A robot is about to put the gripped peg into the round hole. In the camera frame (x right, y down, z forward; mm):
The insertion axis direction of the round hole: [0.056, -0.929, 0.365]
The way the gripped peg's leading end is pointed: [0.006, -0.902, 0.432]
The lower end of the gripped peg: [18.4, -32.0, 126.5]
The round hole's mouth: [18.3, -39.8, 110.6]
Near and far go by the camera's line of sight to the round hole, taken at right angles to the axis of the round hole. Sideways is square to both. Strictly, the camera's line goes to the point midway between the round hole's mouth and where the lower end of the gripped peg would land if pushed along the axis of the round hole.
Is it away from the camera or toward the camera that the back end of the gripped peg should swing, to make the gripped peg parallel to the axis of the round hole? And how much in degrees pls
away, 4°
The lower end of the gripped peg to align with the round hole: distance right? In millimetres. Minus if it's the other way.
2.3
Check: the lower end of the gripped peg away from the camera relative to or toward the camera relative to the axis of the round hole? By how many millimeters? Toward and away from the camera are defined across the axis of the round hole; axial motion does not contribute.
away, 17.5 mm
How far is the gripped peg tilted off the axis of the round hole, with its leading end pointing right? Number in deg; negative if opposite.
-3
